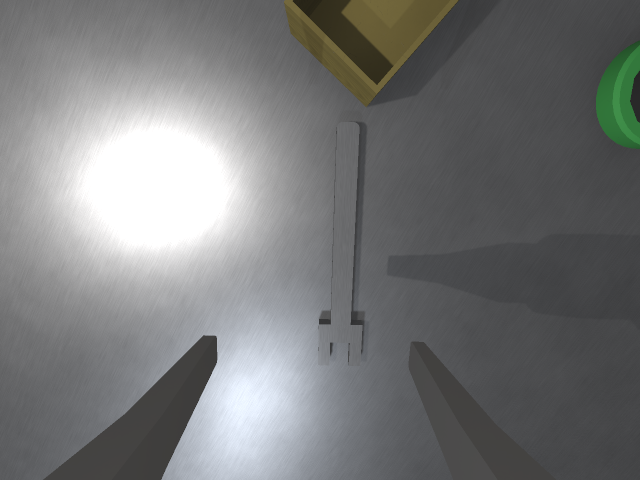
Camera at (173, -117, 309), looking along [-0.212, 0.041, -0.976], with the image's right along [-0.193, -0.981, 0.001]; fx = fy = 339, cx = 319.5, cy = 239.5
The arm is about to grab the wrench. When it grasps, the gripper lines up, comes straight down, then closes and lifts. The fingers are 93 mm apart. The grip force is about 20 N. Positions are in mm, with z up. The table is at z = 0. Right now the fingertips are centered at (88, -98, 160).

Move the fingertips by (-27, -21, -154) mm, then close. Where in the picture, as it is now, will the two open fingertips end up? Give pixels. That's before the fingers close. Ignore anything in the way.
(294, 282) and (393, 285)

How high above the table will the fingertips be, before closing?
6 mm

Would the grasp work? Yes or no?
Yes
